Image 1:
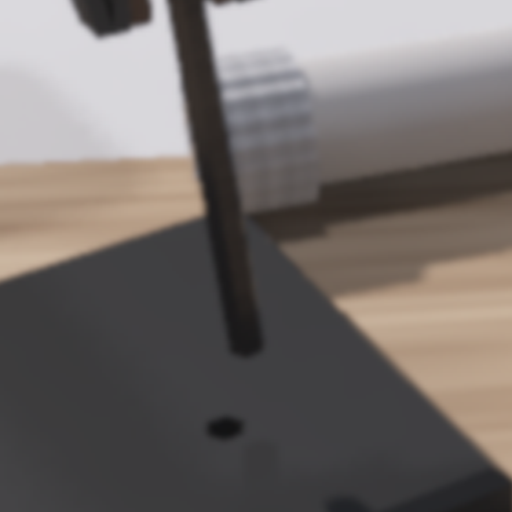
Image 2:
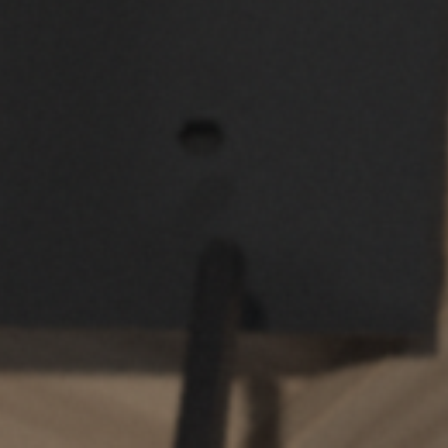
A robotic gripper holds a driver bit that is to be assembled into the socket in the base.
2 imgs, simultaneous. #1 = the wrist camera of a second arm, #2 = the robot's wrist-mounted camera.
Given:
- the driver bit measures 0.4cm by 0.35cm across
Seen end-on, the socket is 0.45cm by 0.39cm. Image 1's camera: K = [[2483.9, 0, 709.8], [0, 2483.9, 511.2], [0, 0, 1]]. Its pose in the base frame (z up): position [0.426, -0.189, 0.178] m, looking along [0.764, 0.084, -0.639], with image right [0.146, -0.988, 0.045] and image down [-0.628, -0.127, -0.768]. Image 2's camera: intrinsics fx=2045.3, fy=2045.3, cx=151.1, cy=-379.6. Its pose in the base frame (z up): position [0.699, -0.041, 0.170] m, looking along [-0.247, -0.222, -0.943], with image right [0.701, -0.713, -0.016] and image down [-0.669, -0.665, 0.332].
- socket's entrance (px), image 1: (225, 428)
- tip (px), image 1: (247, 347)
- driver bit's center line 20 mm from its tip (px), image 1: (220, 196)
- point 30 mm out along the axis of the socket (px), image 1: (200, 188)
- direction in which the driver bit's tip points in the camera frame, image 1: [-0.01, 0.68, 0.73]
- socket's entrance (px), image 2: (201, 137)
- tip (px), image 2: (223, 254)
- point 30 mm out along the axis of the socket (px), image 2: (204, 364)
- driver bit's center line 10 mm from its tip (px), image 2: (212, 339)
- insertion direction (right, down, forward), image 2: [0.02, -0.33, 0.94]
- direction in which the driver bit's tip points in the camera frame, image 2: [0.12, -0.40, 0.91]
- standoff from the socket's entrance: 12.0 mm
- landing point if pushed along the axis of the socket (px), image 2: (221, 170)
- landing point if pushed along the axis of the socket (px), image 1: (255, 439)
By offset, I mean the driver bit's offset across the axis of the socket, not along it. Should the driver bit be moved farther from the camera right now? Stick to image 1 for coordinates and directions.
Yes
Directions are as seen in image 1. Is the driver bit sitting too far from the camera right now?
No
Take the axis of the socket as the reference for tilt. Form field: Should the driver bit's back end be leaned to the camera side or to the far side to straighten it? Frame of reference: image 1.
The back end should be leaned 6° to the far side.
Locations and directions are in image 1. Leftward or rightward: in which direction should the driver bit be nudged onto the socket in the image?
Leftward
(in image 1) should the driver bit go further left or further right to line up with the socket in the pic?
further left
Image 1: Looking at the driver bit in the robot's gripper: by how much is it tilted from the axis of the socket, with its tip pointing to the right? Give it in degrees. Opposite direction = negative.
4
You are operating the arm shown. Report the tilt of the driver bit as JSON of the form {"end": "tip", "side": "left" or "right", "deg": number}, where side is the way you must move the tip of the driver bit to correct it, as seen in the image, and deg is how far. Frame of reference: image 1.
{"end": "tip", "side": "left", "deg": 4}
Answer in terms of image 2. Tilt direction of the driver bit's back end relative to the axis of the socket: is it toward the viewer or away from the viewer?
away
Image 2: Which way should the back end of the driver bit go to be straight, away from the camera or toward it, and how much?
Toward the camera, 4 degrees.
